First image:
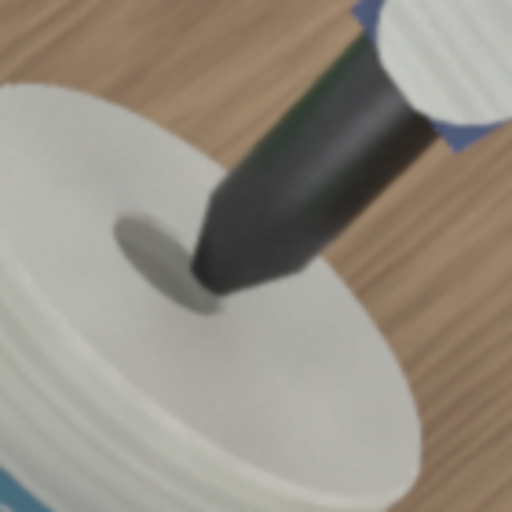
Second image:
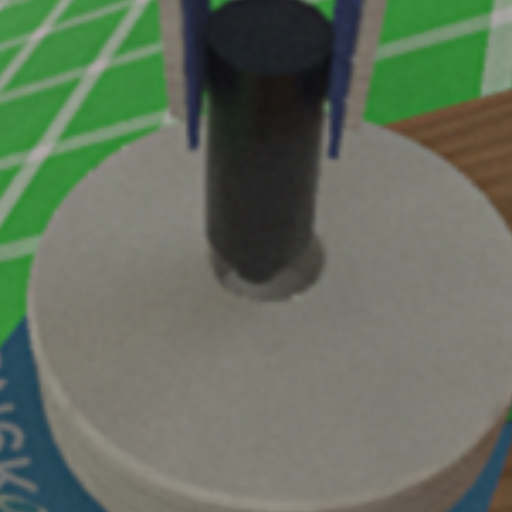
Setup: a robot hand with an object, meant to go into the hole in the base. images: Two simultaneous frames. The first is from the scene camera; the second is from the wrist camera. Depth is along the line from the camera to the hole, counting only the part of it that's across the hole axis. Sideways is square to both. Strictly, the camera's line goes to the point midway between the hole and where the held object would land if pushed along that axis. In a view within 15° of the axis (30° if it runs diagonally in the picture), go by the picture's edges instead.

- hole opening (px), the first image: (170, 262)
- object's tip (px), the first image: (208, 279)
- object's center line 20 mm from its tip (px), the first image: (307, 179)
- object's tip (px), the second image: (257, 268)
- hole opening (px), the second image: (268, 251)
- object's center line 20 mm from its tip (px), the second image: (261, 185)
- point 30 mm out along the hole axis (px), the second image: (277, 125)
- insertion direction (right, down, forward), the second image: [-0.11, 0.69, 0.72]
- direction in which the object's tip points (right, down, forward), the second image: [-0.11, 0.69, 0.72]
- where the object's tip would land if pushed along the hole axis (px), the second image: (256, 278)
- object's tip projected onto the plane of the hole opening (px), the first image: (196, 292)
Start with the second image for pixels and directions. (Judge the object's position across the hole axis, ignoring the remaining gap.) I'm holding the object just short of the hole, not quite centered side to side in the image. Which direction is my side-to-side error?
Leftward.
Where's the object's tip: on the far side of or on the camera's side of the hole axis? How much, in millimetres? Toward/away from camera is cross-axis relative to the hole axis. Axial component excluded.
6 mm to the camera's side
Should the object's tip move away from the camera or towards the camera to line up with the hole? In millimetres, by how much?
6 mm away
